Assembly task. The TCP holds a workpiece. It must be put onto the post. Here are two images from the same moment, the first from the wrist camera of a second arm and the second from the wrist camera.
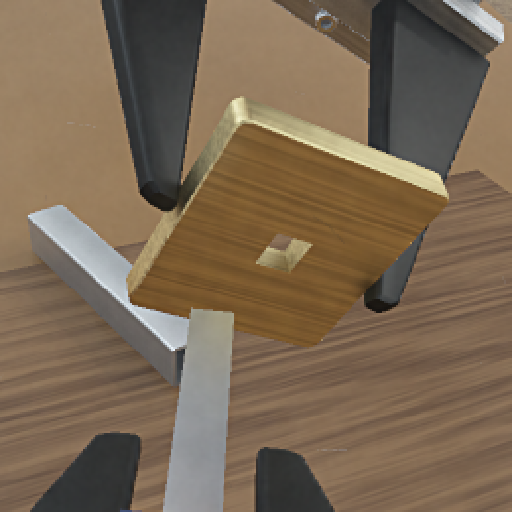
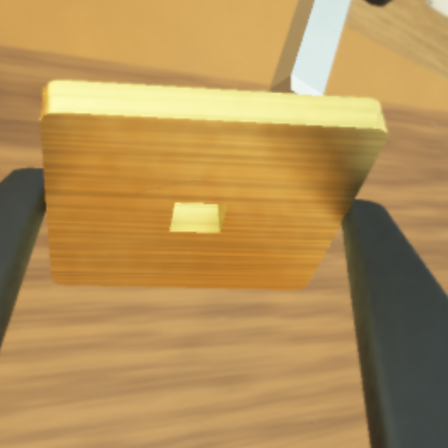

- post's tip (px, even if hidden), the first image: (211,324)
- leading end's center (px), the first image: (283,253)
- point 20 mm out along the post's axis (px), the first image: (217,260)
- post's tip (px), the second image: (293,99)
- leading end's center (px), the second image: (196,188)
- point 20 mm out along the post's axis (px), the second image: (259,209)
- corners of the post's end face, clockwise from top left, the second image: (278,97), (291,89), (308,100), (295,108)
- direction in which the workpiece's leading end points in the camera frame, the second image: [-0.04, -0.82, 0.56]
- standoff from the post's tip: 22 mm
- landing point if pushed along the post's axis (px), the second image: (241,60)
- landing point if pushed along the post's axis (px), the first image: (285,324)

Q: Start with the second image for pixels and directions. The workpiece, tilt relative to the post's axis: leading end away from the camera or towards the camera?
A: away

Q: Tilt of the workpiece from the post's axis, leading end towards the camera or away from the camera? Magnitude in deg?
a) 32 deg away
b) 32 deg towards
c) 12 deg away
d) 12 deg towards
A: c

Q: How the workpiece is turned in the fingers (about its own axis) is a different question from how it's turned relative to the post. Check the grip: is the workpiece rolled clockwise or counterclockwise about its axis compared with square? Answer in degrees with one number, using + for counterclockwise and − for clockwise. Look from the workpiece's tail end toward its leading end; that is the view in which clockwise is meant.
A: -4

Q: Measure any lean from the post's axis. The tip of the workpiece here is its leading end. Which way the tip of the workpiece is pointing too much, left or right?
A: It points too much to the left.

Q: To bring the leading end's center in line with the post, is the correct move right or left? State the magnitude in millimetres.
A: 9 mm right

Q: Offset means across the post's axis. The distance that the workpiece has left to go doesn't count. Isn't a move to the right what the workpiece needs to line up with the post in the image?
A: Yes

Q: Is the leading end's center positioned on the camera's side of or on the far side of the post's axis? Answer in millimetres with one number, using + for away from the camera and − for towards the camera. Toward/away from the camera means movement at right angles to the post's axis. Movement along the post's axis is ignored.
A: -5

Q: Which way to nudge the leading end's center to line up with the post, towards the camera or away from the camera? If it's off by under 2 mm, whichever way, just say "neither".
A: away

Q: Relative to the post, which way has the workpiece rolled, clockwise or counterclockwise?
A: counterclockwise

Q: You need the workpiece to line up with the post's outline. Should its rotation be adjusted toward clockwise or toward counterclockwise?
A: It should be adjusted toward clockwise.

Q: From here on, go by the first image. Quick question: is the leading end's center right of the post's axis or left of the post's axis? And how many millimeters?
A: 11 mm right

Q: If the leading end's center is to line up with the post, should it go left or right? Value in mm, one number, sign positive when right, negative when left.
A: -11
